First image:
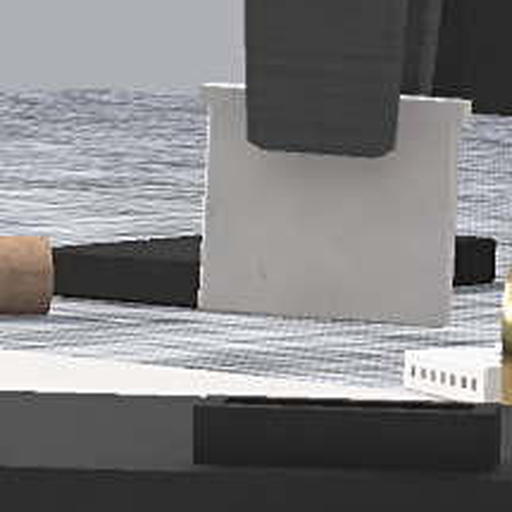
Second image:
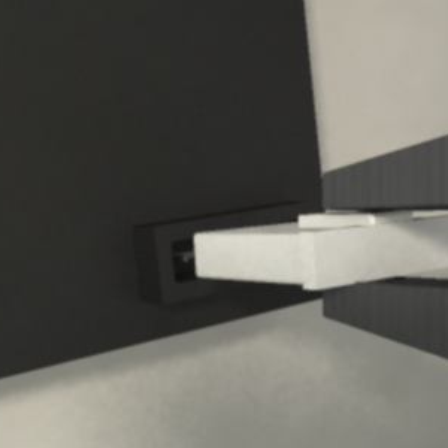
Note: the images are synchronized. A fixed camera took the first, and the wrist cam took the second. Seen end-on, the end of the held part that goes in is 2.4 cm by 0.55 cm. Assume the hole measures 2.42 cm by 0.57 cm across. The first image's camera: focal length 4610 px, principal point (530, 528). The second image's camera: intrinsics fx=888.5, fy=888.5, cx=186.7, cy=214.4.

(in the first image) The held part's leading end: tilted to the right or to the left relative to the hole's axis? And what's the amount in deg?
Left, 2.2 degrees
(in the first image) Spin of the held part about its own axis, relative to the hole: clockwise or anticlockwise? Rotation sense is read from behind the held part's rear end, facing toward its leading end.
Clockwise
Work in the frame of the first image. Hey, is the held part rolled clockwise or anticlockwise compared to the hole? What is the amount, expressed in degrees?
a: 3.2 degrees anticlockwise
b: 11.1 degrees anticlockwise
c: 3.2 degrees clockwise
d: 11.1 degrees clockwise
c
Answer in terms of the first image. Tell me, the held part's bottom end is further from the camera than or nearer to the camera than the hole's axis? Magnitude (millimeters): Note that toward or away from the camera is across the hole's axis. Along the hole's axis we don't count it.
Further, 1.2 mm
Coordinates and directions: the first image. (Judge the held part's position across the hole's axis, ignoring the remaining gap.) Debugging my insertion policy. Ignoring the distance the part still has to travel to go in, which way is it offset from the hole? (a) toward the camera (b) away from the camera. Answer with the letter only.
b
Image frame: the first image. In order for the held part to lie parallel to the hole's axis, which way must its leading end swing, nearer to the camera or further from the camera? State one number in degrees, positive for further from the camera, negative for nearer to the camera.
-0.1
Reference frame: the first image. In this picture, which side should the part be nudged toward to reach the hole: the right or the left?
It should be nudged toward the right.
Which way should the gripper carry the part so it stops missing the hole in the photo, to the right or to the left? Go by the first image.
It should carry it to the right.
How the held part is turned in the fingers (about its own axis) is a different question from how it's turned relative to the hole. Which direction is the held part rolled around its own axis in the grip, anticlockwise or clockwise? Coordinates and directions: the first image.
Anticlockwise
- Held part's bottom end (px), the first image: (324, 318)
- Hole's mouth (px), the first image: (348, 404)
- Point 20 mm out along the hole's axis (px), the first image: (352, 197)
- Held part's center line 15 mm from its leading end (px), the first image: (333, 163)
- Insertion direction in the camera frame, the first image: [-0.02, 0.99, 0.14]
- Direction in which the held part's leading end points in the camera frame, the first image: [-0.06, 0.99, 0.14]
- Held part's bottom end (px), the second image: (266, 246)
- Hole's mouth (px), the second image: (244, 249)
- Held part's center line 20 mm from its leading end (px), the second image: (383, 248)
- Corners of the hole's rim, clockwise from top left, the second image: (170, 241), (305, 217), (309, 255), (175, 284)
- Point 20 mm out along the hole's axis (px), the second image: (344, 253)
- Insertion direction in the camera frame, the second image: [-0.57, 0.01, 0.82]
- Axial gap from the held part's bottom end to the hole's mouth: 8.2 mm
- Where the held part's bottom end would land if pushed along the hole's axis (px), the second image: (228, 245)
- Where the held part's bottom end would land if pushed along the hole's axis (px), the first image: (323, 402)
